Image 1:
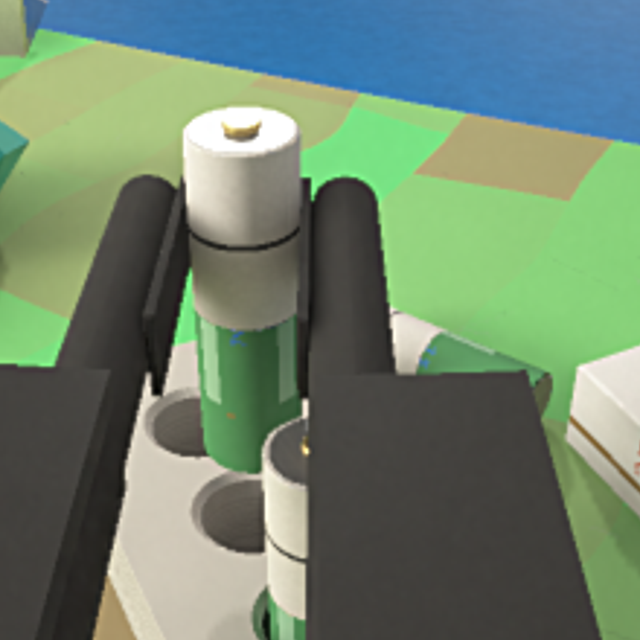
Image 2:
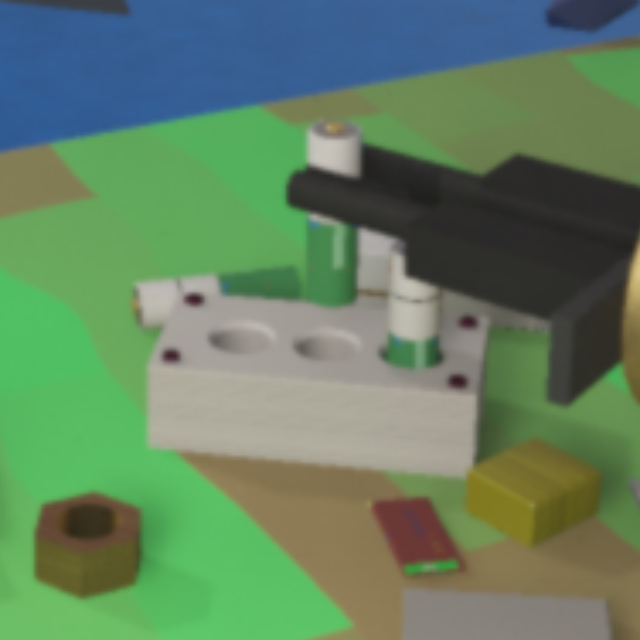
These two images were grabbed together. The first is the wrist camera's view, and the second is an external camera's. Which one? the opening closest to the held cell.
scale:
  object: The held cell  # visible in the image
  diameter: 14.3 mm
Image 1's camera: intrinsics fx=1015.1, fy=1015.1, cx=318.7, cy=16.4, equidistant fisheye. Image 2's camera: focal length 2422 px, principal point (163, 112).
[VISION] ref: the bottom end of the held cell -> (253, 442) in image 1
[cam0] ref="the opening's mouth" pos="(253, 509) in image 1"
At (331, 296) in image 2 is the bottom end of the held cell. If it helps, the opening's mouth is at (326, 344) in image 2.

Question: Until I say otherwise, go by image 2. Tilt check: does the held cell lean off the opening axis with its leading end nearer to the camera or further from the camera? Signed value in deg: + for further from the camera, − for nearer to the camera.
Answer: 0
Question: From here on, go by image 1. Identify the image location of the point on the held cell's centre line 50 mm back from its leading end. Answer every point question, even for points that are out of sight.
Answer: (241, 129)
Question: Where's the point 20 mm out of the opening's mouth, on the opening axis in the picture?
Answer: (248, 412)
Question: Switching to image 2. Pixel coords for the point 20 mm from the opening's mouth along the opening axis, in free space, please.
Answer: (328, 280)
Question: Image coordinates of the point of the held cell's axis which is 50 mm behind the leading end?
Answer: (335, 129)
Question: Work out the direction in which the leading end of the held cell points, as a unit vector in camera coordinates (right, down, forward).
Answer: [0.00, 0.92, 0.38]
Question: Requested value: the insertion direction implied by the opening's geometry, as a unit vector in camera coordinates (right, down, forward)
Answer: [0.00, 0.92, 0.38]
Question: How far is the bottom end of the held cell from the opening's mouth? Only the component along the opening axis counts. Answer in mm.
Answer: 14.9 mm
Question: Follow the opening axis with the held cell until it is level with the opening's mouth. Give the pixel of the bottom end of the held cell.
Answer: (330, 344)
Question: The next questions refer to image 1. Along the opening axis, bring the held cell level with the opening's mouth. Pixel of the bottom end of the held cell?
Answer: (257, 512)
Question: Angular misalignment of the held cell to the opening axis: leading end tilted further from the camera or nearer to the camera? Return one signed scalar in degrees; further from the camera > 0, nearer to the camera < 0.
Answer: 0
